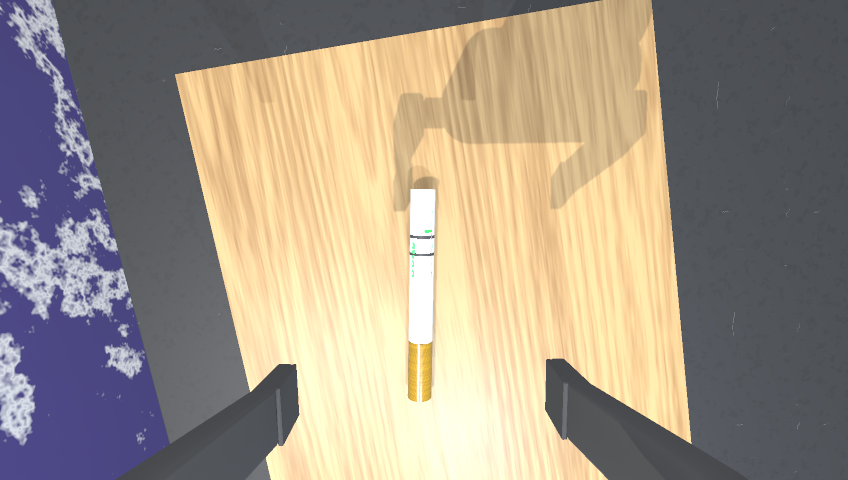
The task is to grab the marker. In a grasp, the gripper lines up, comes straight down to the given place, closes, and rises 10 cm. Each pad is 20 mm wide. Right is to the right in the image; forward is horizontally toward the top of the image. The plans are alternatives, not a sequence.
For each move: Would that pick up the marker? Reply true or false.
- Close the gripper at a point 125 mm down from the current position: true
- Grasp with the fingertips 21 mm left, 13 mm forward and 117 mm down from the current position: false
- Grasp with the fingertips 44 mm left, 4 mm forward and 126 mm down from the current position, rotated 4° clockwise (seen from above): false
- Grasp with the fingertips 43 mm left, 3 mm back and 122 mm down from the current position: false
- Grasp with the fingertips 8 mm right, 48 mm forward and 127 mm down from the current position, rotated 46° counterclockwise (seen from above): true
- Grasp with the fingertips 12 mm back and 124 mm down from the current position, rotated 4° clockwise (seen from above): true
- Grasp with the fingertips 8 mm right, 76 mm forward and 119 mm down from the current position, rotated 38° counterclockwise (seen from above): false
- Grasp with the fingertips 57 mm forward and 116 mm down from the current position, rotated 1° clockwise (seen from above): false
